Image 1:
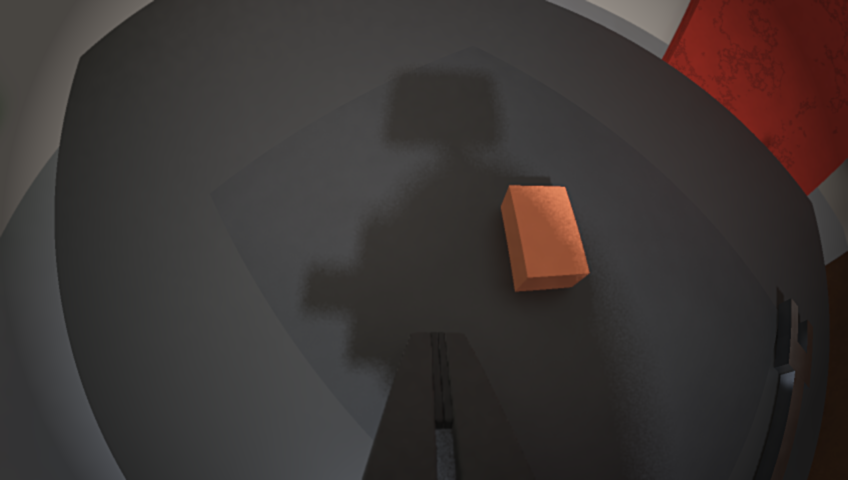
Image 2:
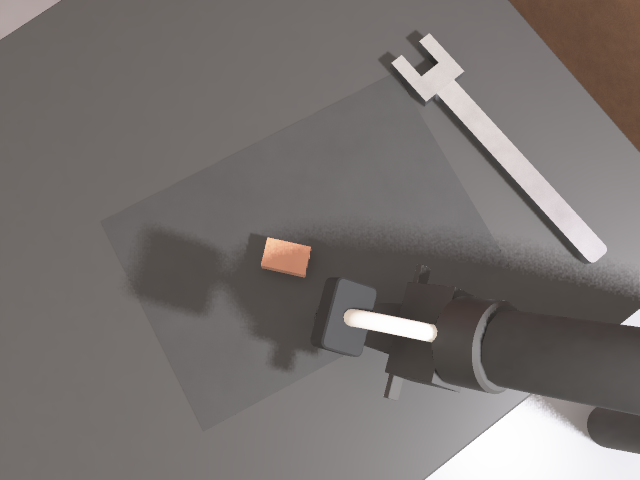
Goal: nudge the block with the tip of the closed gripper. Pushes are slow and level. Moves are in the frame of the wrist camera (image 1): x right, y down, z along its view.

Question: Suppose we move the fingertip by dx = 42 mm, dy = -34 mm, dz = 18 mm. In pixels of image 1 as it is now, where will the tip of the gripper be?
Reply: (532, 244)

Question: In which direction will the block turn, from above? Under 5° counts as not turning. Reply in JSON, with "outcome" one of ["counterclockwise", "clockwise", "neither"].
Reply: {"outcome": "counterclockwise"}
